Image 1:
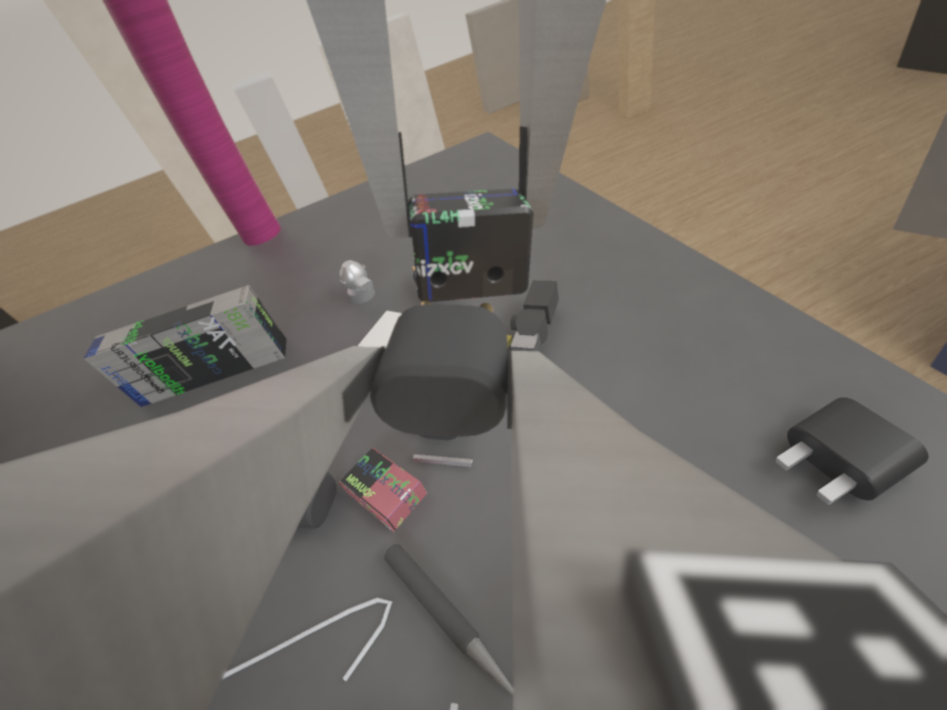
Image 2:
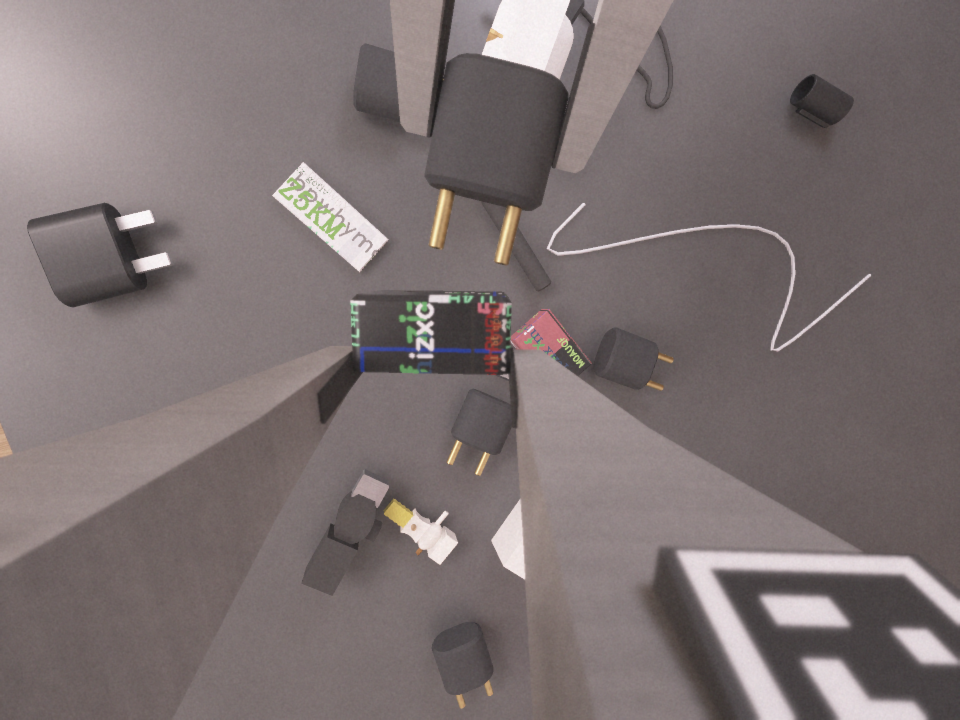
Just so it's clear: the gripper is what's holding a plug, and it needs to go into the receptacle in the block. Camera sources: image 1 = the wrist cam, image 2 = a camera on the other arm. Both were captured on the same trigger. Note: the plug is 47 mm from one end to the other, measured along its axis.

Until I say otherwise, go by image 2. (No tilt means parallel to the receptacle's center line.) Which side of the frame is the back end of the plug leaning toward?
Right
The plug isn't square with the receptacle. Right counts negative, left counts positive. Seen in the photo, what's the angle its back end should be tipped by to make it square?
12°
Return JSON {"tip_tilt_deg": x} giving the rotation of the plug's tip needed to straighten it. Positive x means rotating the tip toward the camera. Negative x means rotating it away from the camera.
{"tip_tilt_deg": 3}
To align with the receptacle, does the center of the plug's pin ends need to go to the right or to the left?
left
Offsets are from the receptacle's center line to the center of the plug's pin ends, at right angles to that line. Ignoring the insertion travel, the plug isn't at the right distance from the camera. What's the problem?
It's too far from the camera.
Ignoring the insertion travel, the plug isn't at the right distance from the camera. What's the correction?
Bring it closer to the camera.
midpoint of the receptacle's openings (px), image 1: (467, 276)
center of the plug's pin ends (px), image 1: (456, 307)
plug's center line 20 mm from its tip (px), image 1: (449, 342)
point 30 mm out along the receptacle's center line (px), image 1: (482, 327)
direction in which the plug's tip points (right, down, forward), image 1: [0.07, -0.59, 0.81]
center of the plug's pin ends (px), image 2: (468, 256)
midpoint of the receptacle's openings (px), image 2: (448, 291)
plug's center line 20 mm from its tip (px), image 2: (484, 183)
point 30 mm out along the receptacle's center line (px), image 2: (448, 177)
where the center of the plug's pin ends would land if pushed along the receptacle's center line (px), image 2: (467, 291)
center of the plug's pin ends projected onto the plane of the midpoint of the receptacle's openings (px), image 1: (452, 291)
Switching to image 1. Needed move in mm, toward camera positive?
4.1 mm
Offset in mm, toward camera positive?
-4.1 mm
